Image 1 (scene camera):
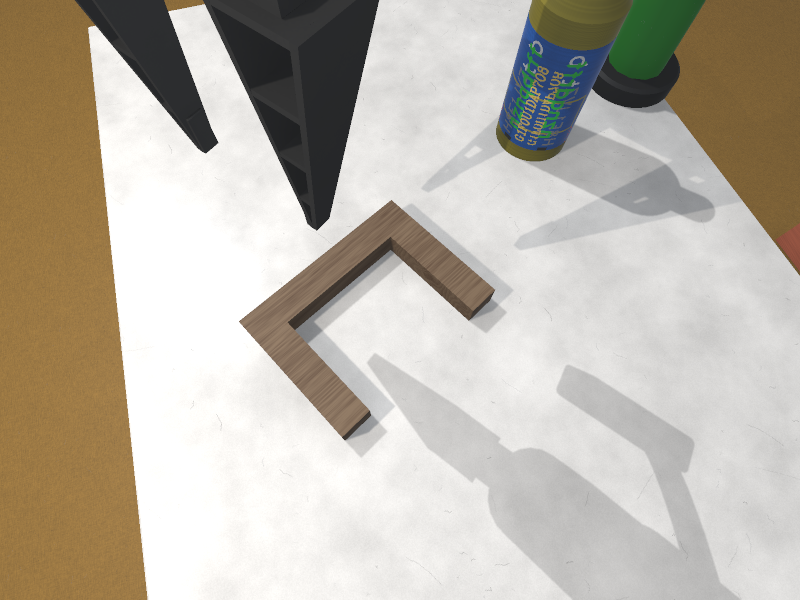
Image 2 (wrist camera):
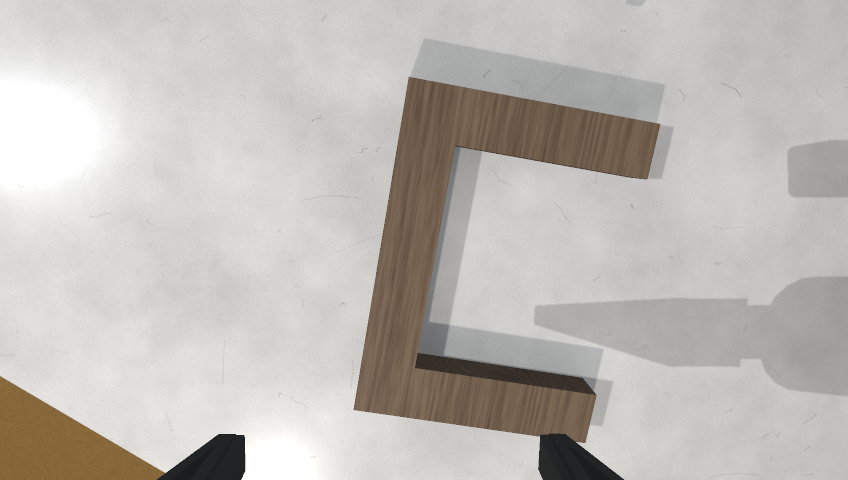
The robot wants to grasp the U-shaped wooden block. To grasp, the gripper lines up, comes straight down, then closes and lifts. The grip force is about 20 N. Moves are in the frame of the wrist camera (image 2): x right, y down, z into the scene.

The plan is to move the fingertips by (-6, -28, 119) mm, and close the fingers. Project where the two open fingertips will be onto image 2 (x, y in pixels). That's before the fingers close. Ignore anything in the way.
(316, 292) and (473, 294)

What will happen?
The fingers miss it, and close on air.
